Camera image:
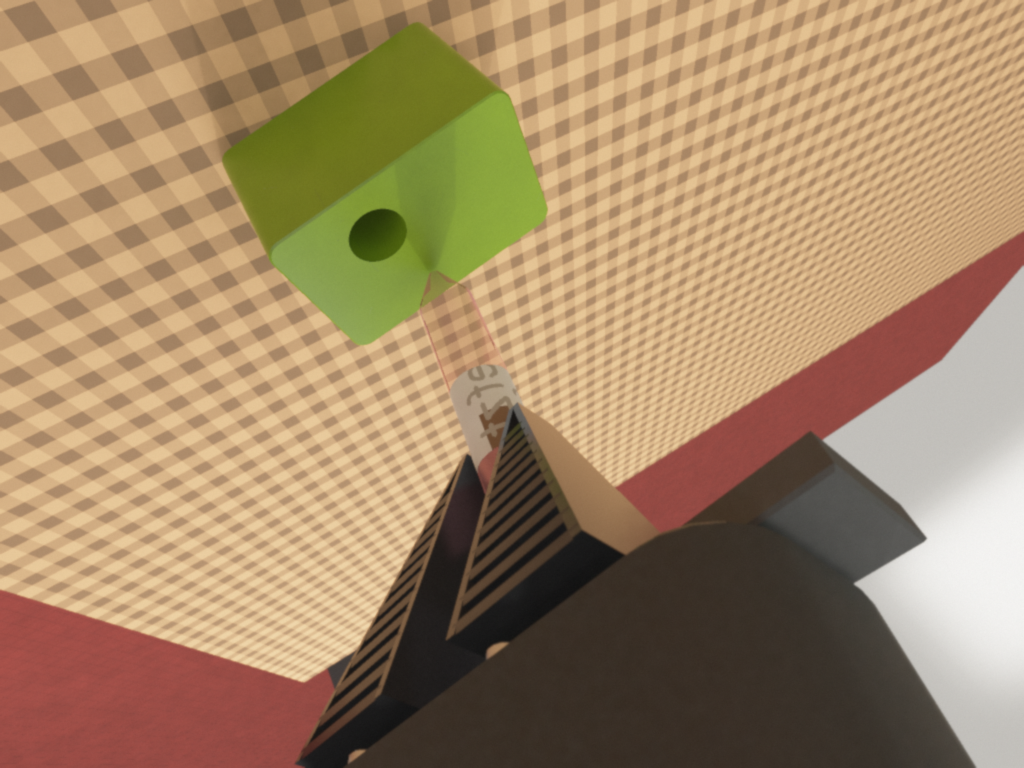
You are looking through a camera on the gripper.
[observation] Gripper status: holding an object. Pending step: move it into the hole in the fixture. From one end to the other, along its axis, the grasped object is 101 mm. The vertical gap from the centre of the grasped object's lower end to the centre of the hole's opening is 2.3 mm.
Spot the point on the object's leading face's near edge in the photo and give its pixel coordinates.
(431, 271)

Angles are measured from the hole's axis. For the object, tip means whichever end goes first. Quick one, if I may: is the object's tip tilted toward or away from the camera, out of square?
Away

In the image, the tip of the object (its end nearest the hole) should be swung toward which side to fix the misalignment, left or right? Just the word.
left

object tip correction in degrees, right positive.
-9

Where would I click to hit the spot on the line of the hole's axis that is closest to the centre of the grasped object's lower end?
(381, 240)

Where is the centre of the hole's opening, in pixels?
(378, 236)

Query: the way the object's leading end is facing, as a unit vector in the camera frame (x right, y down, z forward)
[-0.33, -0.71, 0.62]

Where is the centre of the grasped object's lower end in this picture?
(434, 276)

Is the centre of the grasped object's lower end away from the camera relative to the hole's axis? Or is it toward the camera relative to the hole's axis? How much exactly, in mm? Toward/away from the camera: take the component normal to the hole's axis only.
Away, 23.6 mm

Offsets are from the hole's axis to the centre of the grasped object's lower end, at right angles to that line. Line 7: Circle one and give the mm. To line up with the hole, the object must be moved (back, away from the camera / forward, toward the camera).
Forward, toward the camera, 23.6 mm

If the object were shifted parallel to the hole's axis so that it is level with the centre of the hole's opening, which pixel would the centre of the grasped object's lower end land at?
(431, 271)
